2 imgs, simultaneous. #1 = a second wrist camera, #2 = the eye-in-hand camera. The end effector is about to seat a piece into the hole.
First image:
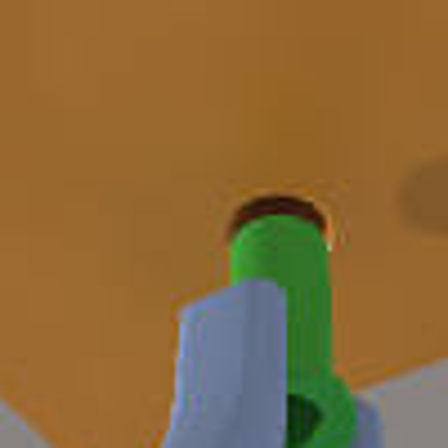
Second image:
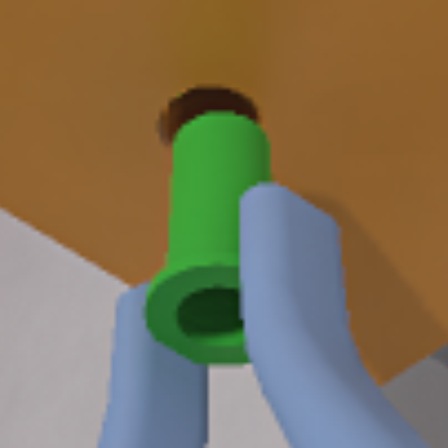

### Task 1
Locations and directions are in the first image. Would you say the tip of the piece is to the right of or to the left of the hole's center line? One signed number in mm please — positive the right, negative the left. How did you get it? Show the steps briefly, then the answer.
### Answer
Leading end at [279, 252], hole at [280, 235]
Gap along the axis ≈ 5.4 mm
Pushed straight in, it lands at [280, 227]
Its miss has a component of 0.2 px to the left
Scale that way ≈ 7.1 px/mm
Offset = 0.2 / 7.1 = 0.0 mm
Final answer: 0.0
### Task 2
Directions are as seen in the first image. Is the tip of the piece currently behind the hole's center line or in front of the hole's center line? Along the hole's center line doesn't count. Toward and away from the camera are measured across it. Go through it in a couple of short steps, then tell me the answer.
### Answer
The first image: leading end at [279, 252], hole at [280, 235]
The second image: leading end at [221, 149], hole at [211, 127]
Let g be the gap along the axis, d the offset away from the first image's camera, and s the offset to the right in the first image
s ≈ 0.0 mm
In the first image it looks 2.3 mm out along the axis: 0.65 g + 0.76 d = 2.3
In the second image it looks 1.5 mm across the axis (right is positive): -0.94 d + 0.33 s = 1.5
Solving: g = 5.4 mm, d = -1.6 mm
Final answer: In front
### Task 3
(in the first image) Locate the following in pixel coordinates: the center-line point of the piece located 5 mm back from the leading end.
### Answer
[279, 277]
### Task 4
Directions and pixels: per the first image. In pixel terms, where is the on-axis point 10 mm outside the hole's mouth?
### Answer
[280, 283]
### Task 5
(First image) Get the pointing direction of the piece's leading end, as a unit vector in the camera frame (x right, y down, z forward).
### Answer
[0.09, -0.62, 0.78]
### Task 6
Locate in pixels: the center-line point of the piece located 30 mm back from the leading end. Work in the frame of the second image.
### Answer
[220, 313]
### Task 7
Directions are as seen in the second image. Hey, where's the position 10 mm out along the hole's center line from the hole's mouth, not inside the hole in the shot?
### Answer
[211, 174]
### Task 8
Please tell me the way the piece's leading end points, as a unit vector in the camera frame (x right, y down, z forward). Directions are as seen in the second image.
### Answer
[0.10, -0.62, 0.78]
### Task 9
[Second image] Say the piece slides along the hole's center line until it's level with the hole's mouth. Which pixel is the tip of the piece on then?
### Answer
[221, 125]
